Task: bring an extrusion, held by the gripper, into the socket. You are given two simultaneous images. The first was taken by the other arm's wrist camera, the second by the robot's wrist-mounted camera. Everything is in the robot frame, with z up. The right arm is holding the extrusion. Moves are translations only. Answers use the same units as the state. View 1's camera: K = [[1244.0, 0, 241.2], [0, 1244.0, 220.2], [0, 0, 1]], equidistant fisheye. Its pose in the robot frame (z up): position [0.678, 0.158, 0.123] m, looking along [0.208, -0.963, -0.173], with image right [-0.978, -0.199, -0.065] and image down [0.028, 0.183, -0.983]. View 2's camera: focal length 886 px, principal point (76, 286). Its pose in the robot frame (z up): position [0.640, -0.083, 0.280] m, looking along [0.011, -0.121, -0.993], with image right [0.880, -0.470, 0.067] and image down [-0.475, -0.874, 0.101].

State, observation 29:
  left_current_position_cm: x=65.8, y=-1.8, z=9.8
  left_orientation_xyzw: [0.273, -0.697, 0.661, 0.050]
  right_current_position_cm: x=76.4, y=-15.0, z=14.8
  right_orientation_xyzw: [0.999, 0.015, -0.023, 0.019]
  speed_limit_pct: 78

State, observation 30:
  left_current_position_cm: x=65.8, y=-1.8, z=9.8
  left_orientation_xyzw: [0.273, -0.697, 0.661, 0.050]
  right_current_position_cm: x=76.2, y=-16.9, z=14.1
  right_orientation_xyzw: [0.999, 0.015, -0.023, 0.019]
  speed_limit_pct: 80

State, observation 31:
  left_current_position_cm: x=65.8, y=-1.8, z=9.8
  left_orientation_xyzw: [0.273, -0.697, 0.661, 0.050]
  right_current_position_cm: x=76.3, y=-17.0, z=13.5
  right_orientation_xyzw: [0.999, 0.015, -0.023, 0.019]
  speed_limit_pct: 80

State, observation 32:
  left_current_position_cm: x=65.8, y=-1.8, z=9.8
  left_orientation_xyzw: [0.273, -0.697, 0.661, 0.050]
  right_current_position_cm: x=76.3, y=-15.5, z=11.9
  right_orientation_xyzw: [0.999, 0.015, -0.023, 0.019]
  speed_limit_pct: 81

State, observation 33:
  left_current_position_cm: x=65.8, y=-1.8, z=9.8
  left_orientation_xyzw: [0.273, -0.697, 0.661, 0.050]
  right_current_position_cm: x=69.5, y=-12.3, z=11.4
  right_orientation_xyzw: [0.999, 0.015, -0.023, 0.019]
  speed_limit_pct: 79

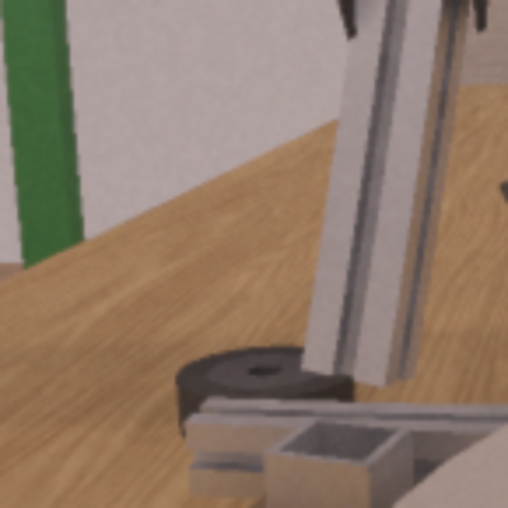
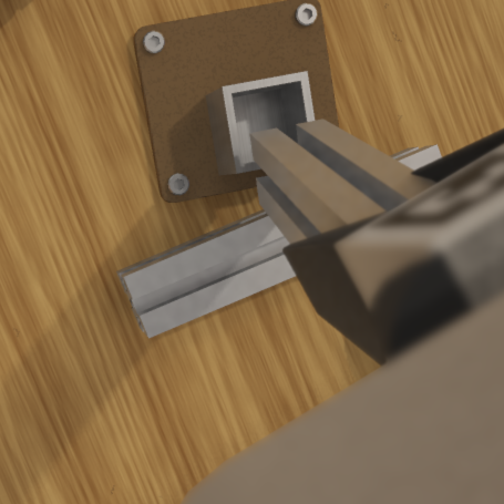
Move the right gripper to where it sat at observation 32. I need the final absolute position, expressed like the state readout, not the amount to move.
x=76.3, y=-15.5, z=11.9
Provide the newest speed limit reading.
79%
